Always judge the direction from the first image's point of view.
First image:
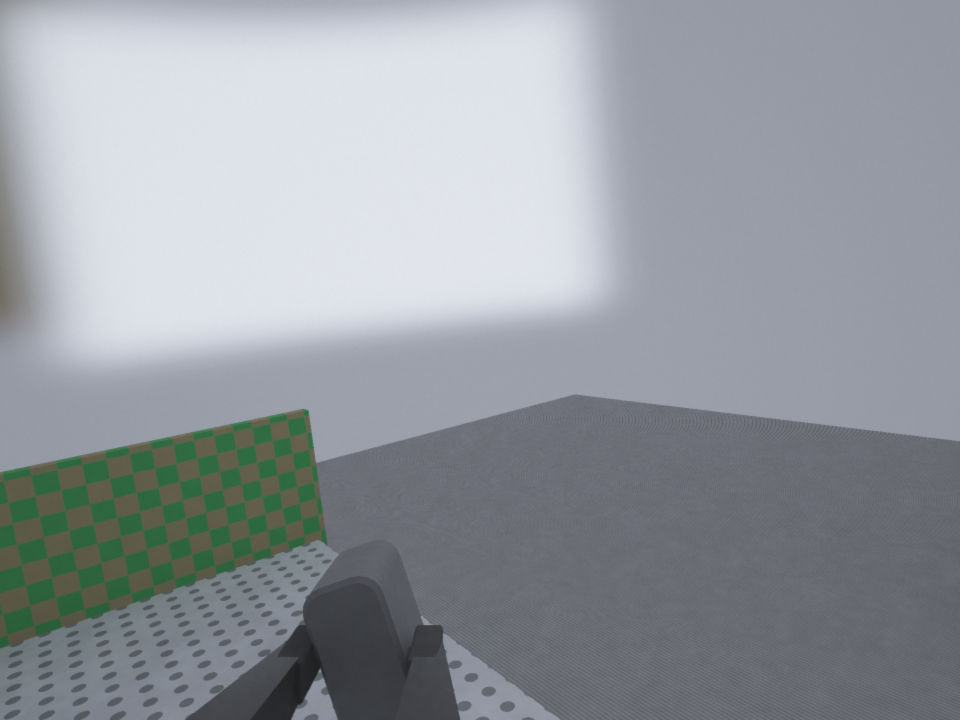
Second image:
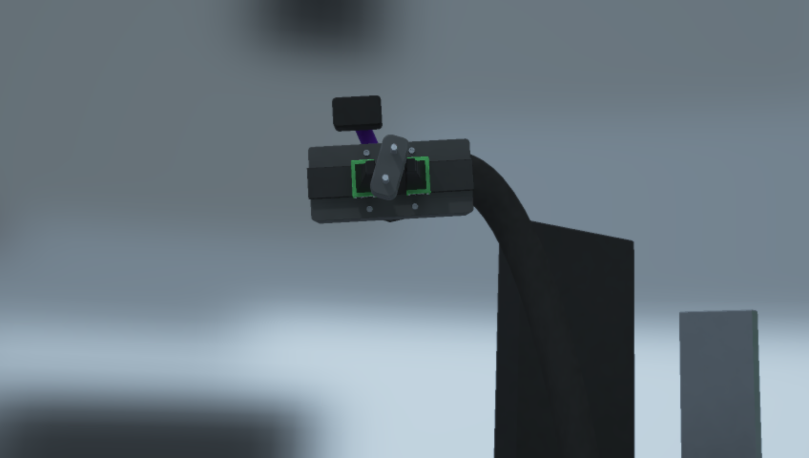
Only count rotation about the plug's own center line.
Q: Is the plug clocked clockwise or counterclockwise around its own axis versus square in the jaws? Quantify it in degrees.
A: Counterclockwise, 19°
